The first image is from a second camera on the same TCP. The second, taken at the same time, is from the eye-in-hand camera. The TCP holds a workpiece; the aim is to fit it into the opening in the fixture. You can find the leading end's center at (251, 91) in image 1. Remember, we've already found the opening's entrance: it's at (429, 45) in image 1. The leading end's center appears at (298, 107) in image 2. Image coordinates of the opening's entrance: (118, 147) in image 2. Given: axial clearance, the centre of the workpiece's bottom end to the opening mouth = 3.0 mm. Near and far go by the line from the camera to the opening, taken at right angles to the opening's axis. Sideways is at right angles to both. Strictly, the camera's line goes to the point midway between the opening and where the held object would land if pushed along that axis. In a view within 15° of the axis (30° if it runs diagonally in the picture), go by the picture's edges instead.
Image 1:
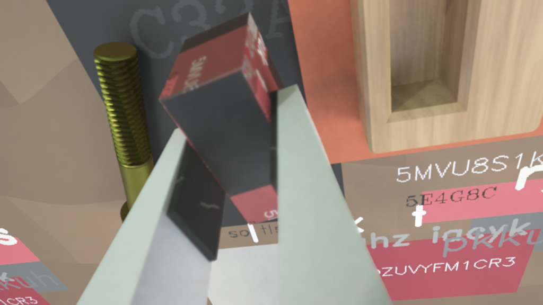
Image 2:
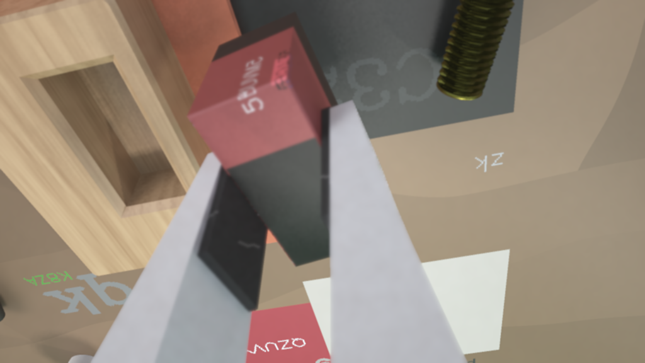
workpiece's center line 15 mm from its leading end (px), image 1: (249, 125)
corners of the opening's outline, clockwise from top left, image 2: (33, 83), (110, 65), (186, 199), (124, 211)
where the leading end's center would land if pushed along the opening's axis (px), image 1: (252, 85)

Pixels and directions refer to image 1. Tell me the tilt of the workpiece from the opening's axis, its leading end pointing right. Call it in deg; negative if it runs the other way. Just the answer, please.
-2

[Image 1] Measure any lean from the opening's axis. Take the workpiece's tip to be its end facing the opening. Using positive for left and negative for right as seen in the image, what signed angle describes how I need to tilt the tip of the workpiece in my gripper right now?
-2°
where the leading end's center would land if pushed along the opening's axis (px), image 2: (298, 100)

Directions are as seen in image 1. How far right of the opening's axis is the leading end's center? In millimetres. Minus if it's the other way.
-44.7

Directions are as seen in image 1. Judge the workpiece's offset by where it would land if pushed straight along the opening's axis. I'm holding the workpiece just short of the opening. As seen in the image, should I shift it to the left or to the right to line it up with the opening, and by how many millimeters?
To the right, 44.7 mm
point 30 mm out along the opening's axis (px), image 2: (65, 242)

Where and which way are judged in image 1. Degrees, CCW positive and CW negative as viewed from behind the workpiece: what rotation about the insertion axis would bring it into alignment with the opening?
-11°
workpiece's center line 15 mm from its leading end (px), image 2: (295, 147)

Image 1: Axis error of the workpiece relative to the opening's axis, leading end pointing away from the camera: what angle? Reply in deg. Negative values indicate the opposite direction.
-1
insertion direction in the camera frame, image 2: [-0.04, -0.64, 0.77]

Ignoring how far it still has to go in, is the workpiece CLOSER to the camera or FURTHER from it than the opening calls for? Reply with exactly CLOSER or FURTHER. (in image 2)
CLOSER

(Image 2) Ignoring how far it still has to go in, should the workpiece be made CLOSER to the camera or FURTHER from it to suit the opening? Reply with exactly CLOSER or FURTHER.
FURTHER
